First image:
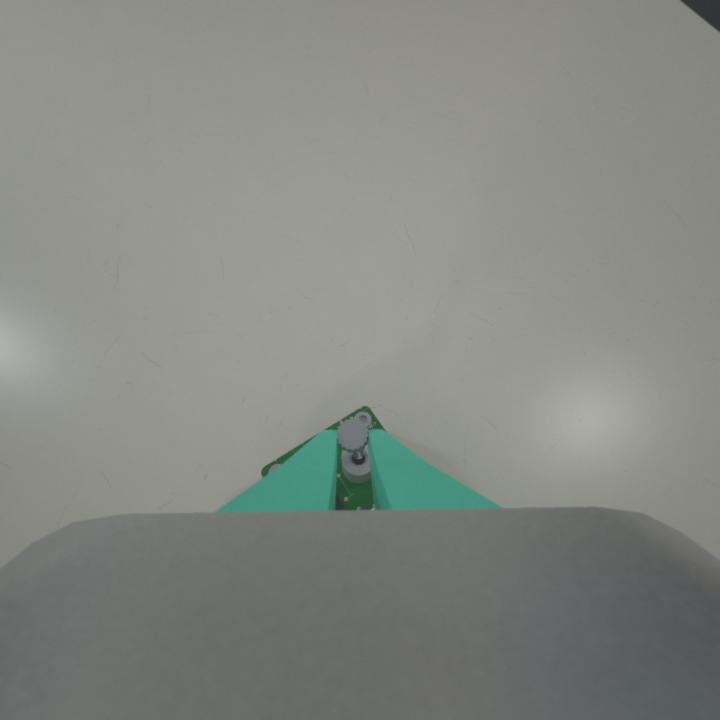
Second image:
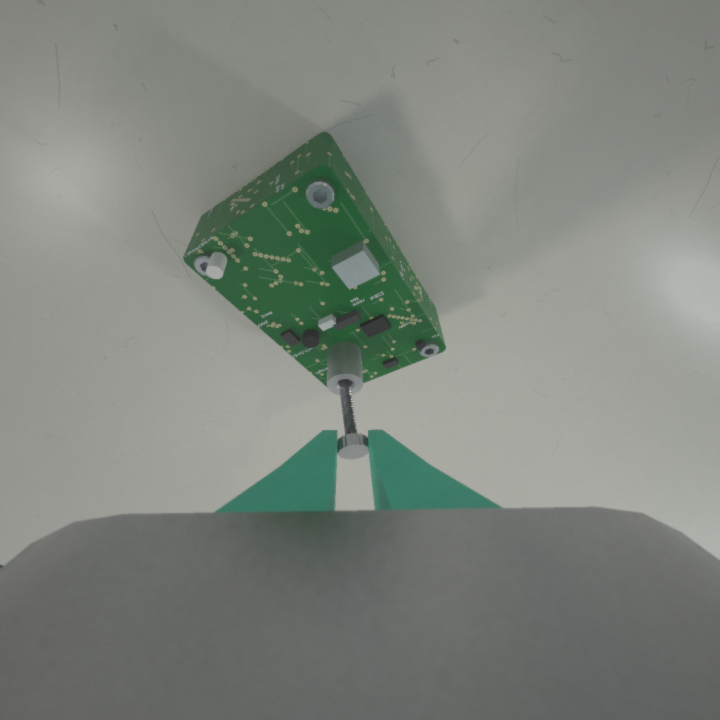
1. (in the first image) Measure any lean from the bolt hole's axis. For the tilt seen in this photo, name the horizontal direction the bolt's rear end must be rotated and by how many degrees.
Right, 5°

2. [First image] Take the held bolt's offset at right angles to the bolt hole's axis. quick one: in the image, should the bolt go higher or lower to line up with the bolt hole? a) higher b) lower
b

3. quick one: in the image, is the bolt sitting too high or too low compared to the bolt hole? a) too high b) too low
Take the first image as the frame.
a

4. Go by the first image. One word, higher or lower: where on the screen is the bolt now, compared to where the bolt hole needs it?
higher
